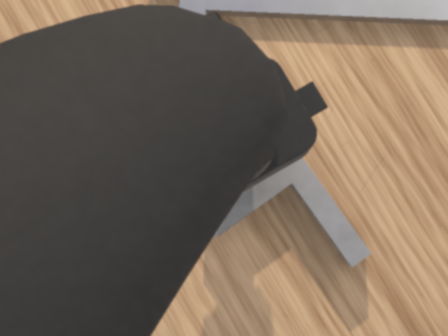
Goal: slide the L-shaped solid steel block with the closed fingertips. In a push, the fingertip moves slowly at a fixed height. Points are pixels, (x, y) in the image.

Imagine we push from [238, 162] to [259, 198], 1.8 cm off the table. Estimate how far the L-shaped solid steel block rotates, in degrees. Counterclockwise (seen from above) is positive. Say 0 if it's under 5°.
8

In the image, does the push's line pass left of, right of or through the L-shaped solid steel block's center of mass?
Left of it

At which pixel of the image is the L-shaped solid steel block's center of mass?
[290, 205]

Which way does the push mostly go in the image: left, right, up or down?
down
